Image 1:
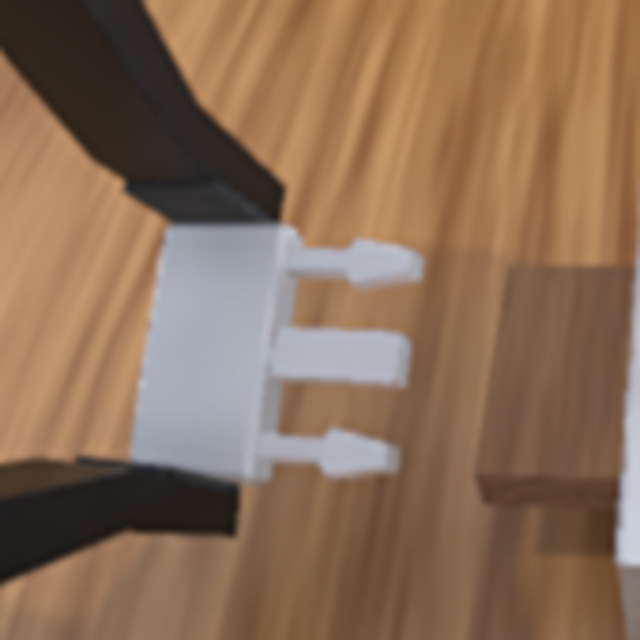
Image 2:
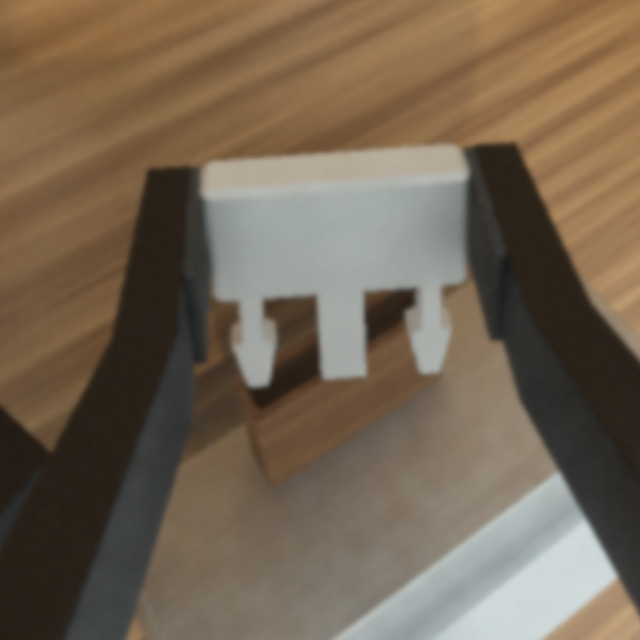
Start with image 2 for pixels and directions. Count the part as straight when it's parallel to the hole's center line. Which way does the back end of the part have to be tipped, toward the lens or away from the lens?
Toward the lens
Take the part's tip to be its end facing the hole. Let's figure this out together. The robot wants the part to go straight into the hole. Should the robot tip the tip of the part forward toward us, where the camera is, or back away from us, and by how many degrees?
Back away from us, 7 degrees.
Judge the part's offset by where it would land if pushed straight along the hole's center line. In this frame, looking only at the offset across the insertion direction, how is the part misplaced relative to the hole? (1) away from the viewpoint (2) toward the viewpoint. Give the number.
2
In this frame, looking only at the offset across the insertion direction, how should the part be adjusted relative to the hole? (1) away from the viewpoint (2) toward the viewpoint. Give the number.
1
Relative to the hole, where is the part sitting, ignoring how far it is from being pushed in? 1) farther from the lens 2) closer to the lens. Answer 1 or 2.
2
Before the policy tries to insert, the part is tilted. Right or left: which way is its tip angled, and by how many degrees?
Left, 4 degrees
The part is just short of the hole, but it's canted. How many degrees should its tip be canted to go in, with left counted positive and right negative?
-4°
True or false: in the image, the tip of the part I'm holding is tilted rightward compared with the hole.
False
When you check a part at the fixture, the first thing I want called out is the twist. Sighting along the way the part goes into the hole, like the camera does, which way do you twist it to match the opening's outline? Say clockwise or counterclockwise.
counterclockwise
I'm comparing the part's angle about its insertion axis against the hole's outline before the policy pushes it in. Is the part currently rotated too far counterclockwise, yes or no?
No.
